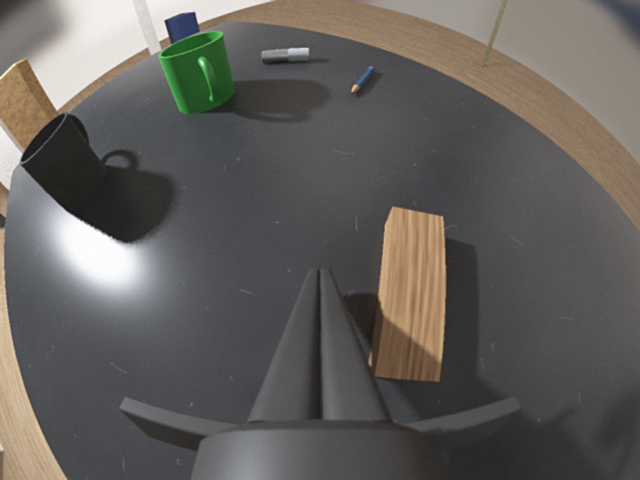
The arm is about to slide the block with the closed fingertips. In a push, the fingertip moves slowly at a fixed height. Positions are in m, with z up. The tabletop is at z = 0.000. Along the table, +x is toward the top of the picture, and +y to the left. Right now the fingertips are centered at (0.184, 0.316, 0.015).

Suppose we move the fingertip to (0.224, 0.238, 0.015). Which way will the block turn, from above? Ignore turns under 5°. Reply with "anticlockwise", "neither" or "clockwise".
clockwise
